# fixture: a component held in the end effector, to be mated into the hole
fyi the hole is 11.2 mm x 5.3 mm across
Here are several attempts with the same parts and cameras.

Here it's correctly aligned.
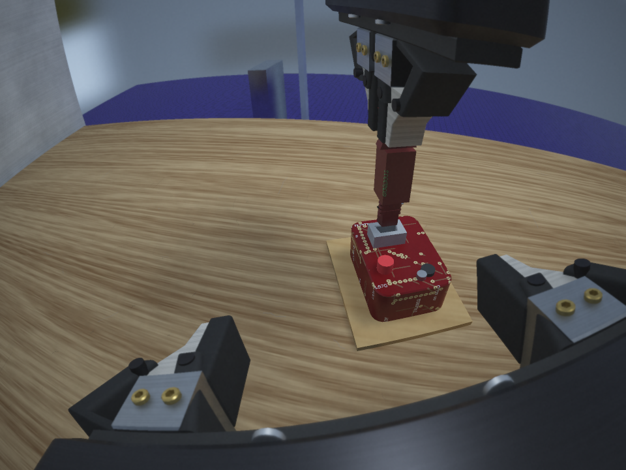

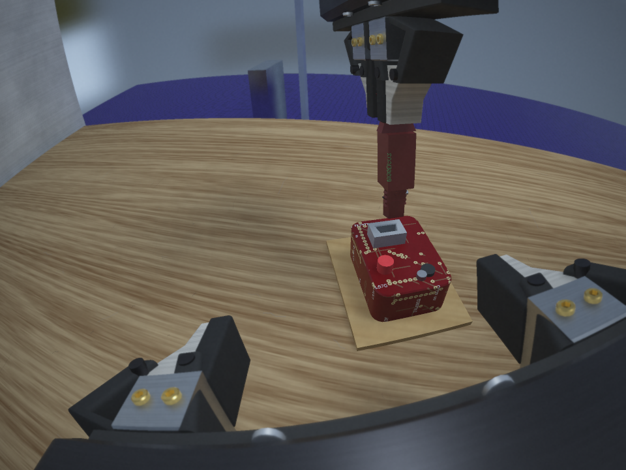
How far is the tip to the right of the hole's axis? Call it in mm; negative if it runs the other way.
3
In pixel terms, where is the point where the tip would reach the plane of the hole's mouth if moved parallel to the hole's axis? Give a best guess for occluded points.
[392, 227]
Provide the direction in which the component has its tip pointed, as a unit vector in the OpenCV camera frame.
[0.07, 0.86, 0.50]

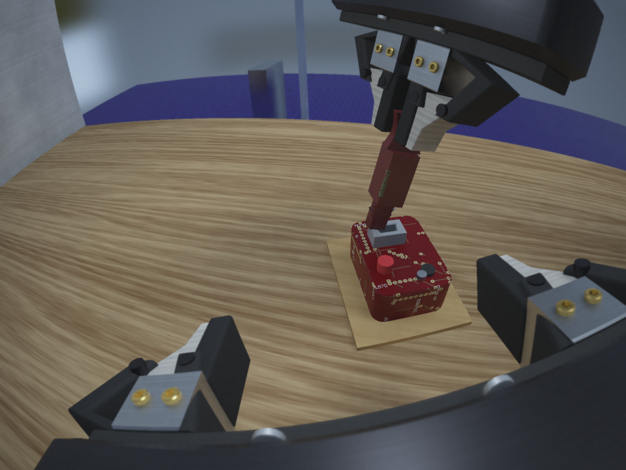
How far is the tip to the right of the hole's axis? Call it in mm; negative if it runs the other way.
-6
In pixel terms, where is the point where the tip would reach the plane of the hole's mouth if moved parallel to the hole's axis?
[375, 229]
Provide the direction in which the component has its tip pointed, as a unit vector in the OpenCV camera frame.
[-0.18, 0.79, 0.58]
